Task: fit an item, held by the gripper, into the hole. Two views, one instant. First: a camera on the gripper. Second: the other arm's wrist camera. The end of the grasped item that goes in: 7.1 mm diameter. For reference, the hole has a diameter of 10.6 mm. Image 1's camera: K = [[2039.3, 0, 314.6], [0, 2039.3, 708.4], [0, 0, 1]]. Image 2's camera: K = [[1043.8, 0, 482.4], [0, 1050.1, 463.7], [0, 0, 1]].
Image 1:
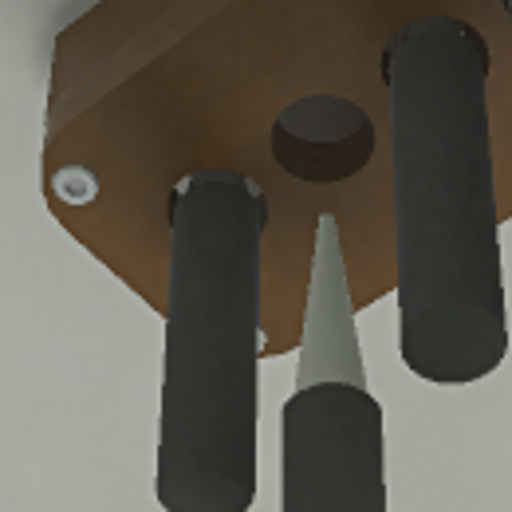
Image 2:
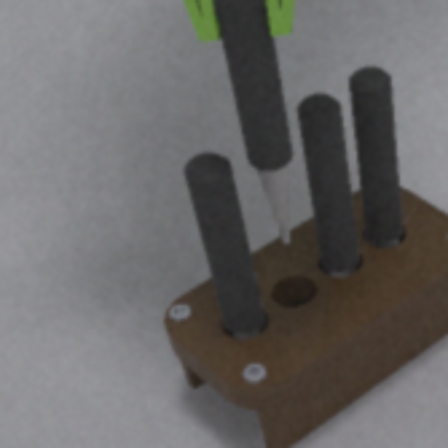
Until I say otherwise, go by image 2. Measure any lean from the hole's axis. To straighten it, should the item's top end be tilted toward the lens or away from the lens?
Away from the lens, 7 degrees.

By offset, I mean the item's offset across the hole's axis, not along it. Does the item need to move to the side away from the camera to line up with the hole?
No

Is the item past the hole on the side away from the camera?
Yes
